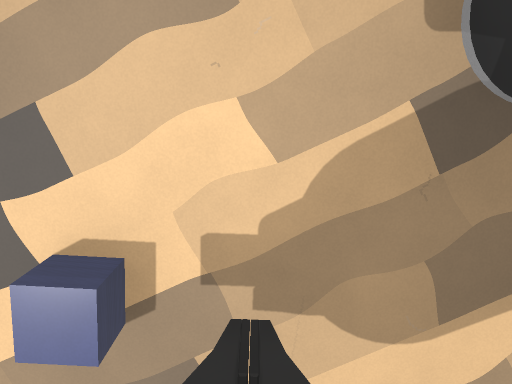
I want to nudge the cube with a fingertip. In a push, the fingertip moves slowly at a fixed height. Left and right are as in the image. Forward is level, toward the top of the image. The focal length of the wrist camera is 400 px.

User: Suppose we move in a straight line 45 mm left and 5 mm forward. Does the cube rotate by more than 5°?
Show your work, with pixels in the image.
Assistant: The push goes from (250, 329) to (100, 312).
In the image, it goes mostly left.
The center of mass is at (73, 306).
The push's line passes through the center of mass.
Pushing left, through the center of mass, slides it with almost no turn.
Answer: No
